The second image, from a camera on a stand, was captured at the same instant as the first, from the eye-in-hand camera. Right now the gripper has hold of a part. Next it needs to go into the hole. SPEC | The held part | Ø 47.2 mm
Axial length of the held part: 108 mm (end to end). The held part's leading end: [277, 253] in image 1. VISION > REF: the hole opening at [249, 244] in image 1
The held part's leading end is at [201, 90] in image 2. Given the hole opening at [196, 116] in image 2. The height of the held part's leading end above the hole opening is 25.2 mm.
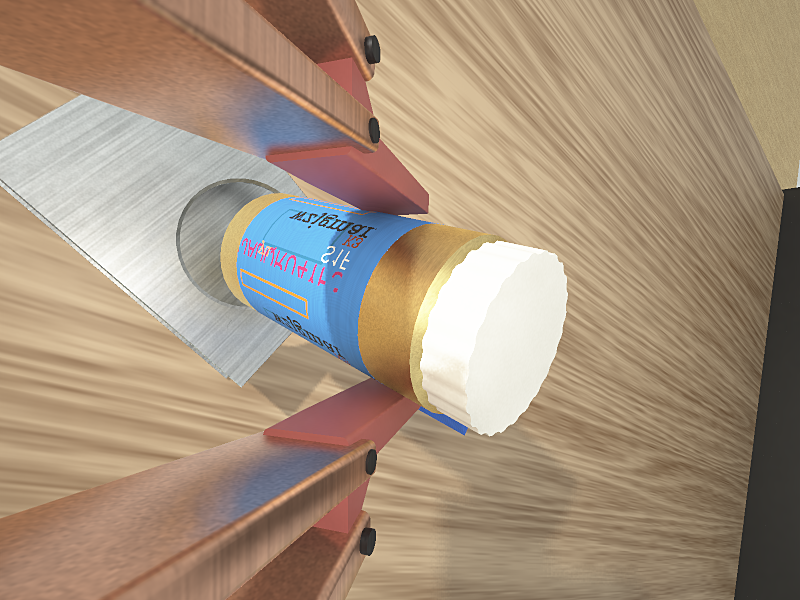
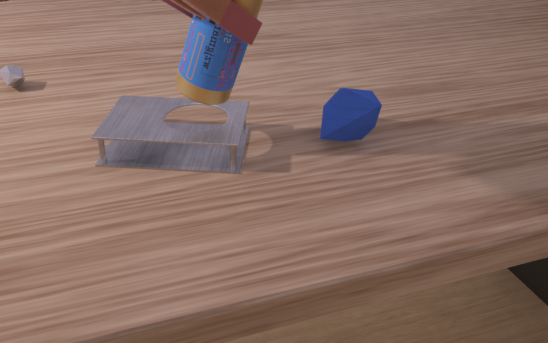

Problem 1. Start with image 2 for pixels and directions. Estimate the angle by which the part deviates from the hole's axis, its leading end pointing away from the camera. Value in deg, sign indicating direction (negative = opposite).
7
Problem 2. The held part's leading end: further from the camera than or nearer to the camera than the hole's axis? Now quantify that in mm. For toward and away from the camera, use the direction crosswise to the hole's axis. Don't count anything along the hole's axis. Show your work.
Image 2: leading end at [201, 90], hole at [196, 116]
Image 1: leading end at [277, 253], hole at [249, 244]
Let g be the gap along the axis, d the offset away from image 2's camera, and s the offset to the right in image 2
s ≈ 5.7 mm
In image 2 it looks 21.6 mm out along the axis: 0.9 g + 0.43 d = 21.6
In image 1 it looks 8.8 mm out along the axis: 0.31 g + 0.78 d + 0.55 s = 8.8
Solving: g = 25.3 mm, d = -2.8 mm
Answer: Nearer, 2.8 mm
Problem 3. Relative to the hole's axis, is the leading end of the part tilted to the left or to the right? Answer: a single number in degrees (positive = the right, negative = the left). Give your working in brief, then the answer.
Leading end at [201, 90]
50 mm back along its center line: [218, 36]
If it were straight, that would be at [199, 31]
The difference has a component of 19.1 px to the right
At about 1.27 px/mm, that's 19.1 / 1.27 = 15.0 mm
Its rear end leans asin(15.0 / 50) = 17° that way, so its leading end points to the left
Answer: -17
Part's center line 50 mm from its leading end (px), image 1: [359, 284]
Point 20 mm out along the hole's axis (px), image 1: [264, 240]
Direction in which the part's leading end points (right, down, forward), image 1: [-0.71, -0.27, 0.65]
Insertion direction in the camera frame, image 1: [-0.60, -0.01, 0.80]
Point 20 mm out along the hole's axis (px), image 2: [195, 95]
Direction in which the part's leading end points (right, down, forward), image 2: [-0.33, 0.77, 0.54]
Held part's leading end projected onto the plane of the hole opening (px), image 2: [203, 117]
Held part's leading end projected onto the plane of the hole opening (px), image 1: [256, 257]
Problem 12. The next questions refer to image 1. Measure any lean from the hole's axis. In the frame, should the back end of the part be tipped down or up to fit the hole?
up
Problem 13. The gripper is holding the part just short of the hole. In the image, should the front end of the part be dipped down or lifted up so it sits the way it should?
down
